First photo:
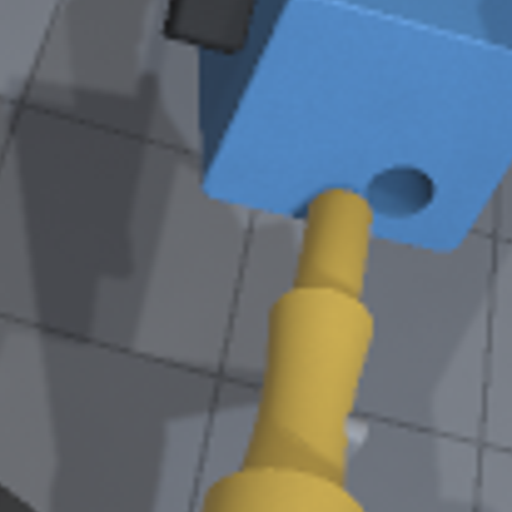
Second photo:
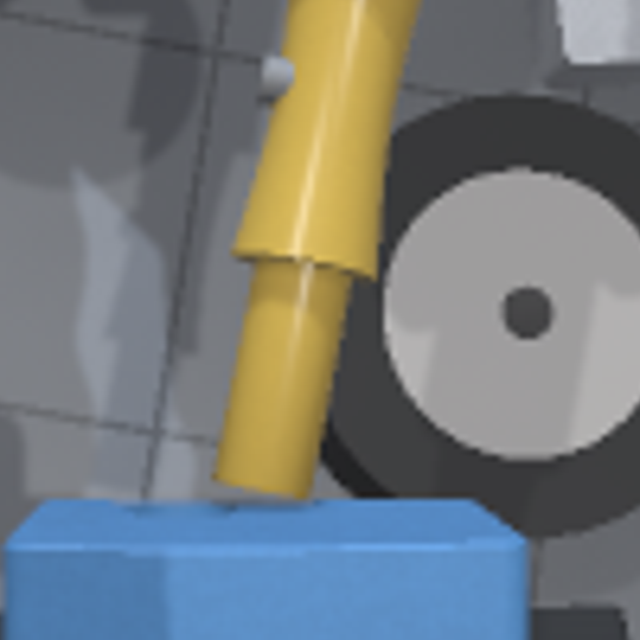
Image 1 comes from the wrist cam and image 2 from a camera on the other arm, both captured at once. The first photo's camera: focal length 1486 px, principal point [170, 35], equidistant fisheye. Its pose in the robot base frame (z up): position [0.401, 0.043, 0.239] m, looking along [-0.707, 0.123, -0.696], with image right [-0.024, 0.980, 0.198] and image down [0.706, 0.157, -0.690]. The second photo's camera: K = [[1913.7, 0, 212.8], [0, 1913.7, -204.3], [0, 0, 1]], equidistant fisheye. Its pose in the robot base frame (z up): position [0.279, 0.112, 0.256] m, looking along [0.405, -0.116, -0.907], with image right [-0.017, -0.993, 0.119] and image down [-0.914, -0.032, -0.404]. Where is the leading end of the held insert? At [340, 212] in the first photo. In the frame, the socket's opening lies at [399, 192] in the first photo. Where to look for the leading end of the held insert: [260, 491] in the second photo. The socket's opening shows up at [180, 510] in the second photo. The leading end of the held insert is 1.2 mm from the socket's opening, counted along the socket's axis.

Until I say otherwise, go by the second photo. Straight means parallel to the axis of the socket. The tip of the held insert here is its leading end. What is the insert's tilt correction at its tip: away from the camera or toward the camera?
The tip needs 5° away from the camera.

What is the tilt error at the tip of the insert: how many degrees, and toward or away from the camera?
5° toward the camera
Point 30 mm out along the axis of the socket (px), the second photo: [181, 131]
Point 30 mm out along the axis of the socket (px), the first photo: [431, 379]

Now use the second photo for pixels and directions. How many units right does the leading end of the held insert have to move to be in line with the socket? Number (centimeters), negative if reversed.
-0.6
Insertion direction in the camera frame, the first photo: [0.00, -0.60, 0.80]
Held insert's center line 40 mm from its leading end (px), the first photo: [293, 474]
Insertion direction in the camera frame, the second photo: [0.00, 0.96, -0.27]
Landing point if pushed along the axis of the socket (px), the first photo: [339, 205]

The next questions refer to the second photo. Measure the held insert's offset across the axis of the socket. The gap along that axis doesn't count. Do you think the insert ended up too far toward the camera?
No

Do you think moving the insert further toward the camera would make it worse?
No
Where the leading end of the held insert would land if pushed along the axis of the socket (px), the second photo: [260, 505]

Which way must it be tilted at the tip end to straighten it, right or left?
right

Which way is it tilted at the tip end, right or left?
left
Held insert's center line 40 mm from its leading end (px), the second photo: [350, 17]
